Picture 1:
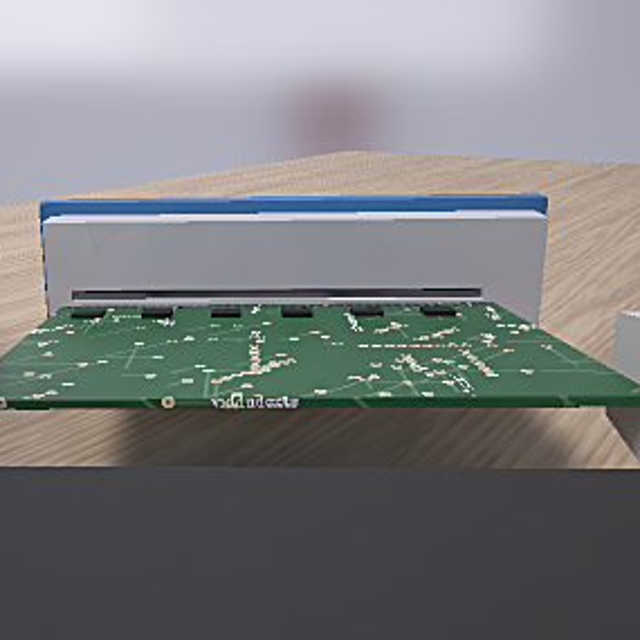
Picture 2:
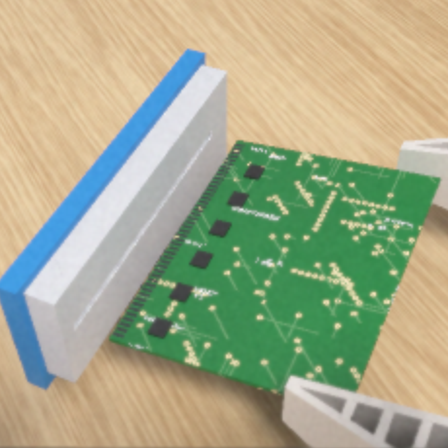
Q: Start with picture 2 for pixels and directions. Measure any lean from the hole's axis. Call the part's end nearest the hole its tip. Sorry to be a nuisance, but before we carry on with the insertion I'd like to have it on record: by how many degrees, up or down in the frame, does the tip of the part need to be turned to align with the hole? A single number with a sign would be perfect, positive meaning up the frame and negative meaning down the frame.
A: +4.2°

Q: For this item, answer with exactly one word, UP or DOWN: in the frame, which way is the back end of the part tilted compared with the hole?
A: UP

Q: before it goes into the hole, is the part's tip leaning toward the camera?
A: no

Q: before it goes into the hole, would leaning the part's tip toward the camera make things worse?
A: no
